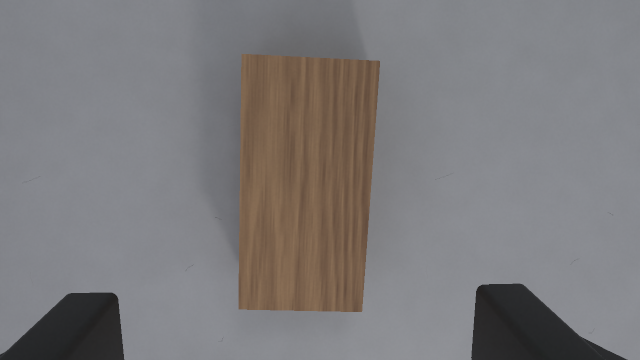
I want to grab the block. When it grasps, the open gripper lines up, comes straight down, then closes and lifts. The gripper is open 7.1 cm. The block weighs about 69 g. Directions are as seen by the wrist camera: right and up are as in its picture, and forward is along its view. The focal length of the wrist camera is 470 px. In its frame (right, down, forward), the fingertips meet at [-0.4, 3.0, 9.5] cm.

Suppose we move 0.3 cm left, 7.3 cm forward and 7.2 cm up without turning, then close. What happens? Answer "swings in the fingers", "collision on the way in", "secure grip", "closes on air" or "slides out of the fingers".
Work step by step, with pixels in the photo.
Open fingertips: [201, 61] and [400, 61]
Their height above the table: 1.5 cm
Way in: clear.
The fingers overlap it by 1.2 cm from their tips.
Width at the pads: 4.6 cm
Once gripped, the pads press on it head-on.
Weight: about 69 g
Center of mass: [305, 183], 4.4 cm horizontally from the middle of where it's gripped
The pads can hold that.
Answer: secure grip
